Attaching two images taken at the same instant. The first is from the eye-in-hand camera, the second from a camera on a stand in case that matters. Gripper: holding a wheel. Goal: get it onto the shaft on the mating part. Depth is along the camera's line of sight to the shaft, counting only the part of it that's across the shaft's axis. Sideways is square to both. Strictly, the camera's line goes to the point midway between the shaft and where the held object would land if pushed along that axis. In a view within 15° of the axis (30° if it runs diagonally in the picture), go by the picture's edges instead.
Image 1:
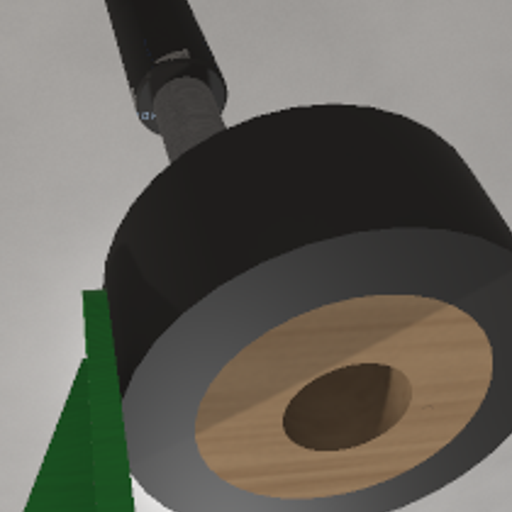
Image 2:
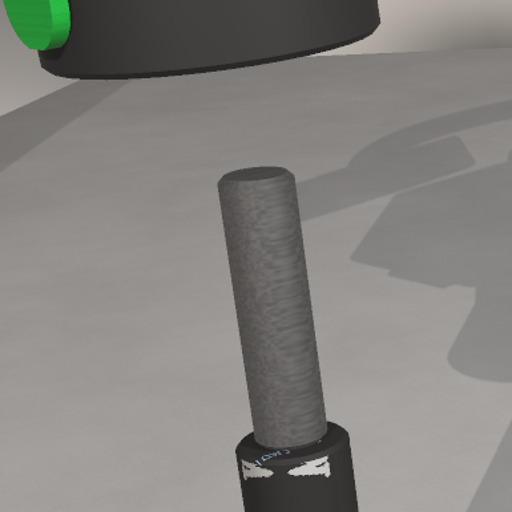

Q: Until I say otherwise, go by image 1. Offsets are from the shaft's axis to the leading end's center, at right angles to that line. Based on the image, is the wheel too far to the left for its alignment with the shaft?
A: No
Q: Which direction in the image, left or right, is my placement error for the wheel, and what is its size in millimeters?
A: Right, 6 mm
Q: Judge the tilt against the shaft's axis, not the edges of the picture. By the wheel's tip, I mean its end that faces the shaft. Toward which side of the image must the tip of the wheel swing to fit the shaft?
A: Left
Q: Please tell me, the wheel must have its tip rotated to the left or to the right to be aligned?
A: To the left.
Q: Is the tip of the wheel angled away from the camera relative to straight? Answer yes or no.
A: yes
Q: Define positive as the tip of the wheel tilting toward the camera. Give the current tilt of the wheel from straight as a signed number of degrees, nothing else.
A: -2
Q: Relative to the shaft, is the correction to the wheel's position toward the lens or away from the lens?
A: Away from the lens
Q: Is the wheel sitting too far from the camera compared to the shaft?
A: No
